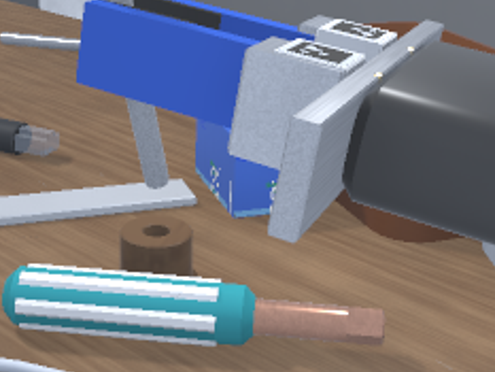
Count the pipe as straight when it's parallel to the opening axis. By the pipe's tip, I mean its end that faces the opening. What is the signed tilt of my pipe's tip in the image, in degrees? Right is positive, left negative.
9.5°

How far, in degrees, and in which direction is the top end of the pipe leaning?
9.5° to the left

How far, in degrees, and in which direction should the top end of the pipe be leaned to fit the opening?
9.5° to the right

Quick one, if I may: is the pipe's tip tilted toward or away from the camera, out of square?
Away

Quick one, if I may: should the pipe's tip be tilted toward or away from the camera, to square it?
Toward
